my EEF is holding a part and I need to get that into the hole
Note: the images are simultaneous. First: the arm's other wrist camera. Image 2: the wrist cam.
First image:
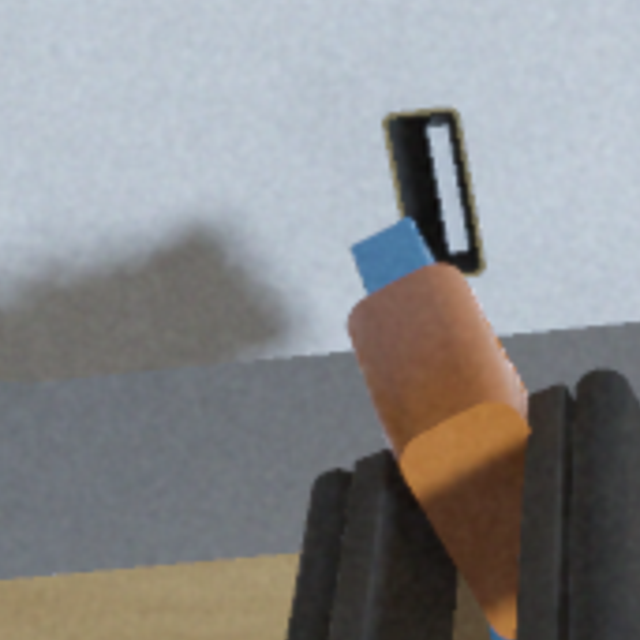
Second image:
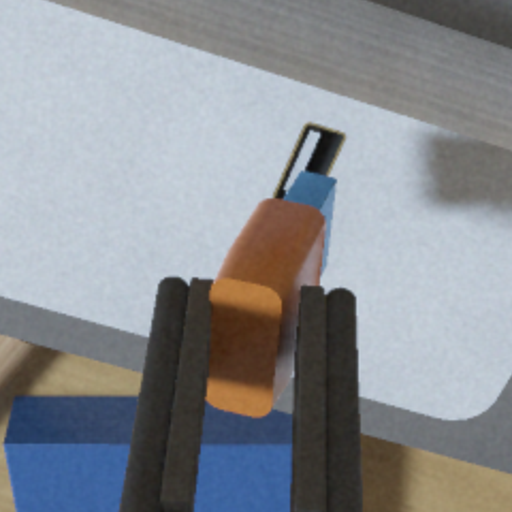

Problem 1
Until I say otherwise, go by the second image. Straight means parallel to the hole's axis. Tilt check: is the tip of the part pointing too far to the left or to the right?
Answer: right

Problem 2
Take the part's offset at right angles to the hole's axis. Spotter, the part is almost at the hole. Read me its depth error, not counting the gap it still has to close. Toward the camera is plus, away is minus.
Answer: +2.0 mm

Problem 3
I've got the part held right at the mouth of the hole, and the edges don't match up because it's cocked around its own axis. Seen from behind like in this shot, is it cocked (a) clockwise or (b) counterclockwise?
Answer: b

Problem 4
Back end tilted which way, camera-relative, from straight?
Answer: Toward the camera.

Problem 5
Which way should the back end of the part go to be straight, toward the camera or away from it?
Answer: Away from the camera, by 9°.

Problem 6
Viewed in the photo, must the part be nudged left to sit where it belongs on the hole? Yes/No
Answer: Yes
